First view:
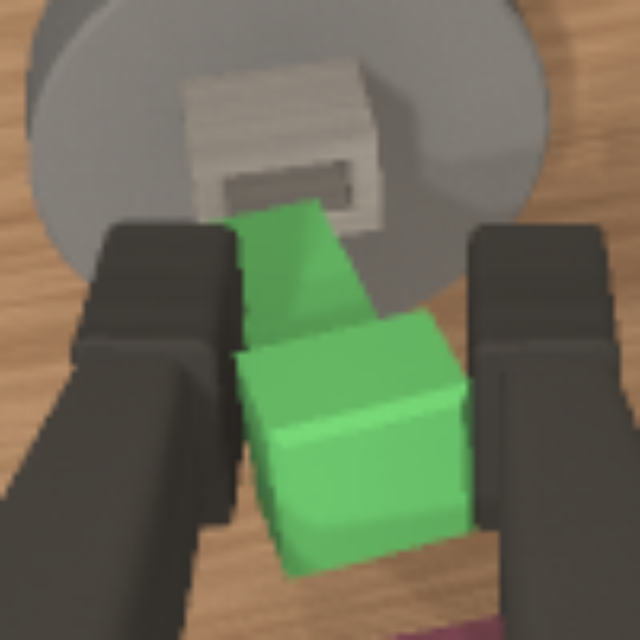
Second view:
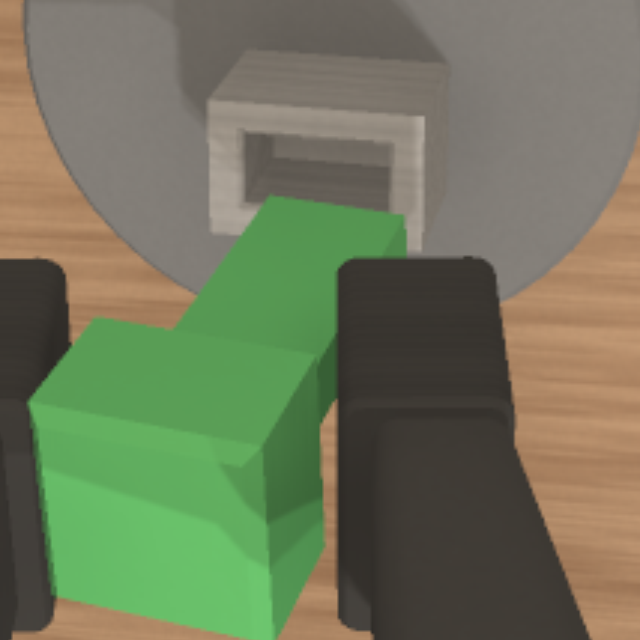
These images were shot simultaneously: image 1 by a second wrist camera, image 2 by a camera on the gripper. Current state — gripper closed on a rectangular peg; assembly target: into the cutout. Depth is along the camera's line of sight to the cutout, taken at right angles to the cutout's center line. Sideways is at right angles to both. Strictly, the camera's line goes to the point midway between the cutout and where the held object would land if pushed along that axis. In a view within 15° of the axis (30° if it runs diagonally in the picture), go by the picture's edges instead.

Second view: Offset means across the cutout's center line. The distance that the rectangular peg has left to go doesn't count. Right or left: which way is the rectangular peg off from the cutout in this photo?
It's off to the right.

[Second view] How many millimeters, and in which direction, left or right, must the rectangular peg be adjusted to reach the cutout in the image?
4 mm, left

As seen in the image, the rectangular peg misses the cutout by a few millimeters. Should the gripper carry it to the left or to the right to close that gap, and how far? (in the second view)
To the left, 4 mm

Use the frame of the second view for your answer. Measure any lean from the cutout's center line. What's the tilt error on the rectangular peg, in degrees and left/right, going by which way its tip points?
3° right

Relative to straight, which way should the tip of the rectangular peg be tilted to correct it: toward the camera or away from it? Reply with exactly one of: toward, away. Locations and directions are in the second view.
away

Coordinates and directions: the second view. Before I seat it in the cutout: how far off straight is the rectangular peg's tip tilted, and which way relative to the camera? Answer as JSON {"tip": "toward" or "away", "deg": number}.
{"tip": "toward", "deg": 10}

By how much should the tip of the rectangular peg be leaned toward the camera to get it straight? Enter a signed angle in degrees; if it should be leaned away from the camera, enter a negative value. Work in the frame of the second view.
-10°
